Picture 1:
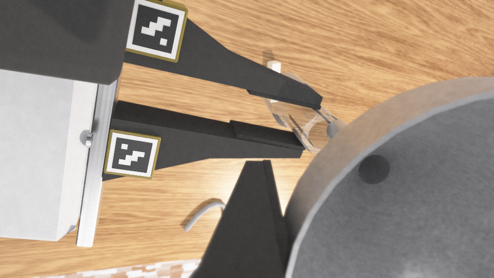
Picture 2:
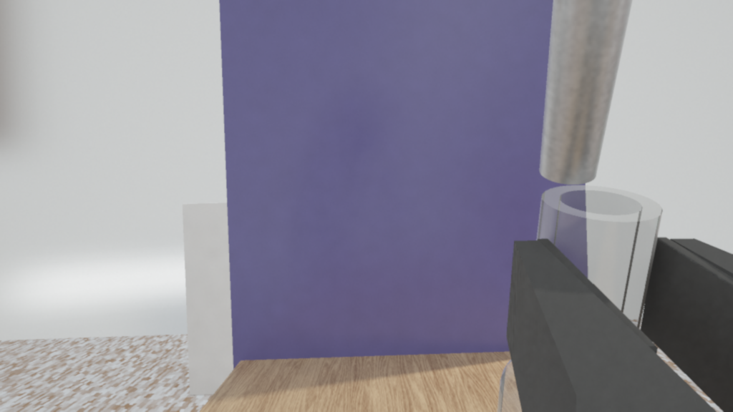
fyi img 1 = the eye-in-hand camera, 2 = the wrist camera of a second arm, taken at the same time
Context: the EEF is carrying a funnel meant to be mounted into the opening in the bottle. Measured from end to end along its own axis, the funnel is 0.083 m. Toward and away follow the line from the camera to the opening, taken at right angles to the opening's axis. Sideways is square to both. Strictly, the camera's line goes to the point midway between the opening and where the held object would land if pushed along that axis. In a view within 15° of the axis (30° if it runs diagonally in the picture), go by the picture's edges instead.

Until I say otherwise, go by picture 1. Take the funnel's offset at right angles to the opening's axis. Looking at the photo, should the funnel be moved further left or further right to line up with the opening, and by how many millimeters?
Further left, 5.1 mm
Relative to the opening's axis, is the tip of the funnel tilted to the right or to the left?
right
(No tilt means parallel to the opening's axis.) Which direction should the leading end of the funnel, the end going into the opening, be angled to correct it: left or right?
left
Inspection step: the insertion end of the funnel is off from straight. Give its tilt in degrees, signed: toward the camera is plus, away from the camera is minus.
-11°
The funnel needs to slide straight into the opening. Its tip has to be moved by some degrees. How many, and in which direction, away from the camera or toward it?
11 degrees, toward the camera.
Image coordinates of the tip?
(337, 130)
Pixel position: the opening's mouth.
(322, 134)
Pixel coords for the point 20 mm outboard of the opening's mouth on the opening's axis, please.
(344, 158)
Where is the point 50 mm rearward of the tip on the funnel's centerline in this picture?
(392, 189)
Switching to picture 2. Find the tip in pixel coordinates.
(567, 172)
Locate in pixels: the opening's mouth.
(599, 201)
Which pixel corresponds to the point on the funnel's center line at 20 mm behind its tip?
(586, 35)
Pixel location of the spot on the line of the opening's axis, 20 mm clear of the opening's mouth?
(621, 61)
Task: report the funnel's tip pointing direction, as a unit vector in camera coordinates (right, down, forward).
[0.06, 0.87, 0.50]
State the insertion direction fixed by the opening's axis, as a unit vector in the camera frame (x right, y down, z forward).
[0.00, 0.94, 0.33]
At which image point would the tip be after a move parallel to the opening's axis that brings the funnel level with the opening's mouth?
(564, 195)
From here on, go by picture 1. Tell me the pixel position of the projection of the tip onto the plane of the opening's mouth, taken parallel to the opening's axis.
(333, 126)
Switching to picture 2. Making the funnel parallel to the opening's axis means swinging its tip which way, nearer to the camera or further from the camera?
nearer
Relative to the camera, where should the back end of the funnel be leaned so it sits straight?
Away from the camera
